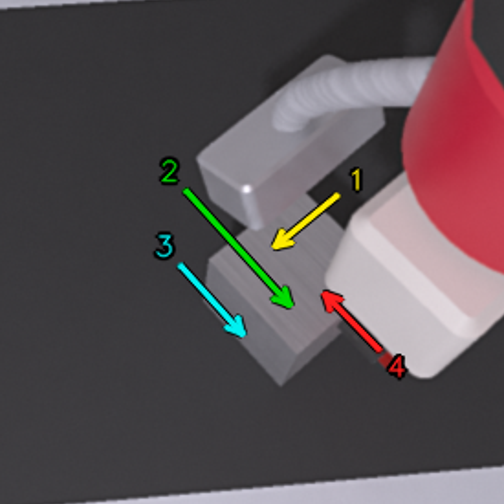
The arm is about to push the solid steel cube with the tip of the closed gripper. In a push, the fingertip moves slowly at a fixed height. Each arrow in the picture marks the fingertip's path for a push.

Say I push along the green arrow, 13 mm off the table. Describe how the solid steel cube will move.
It slides along with almost no turn.
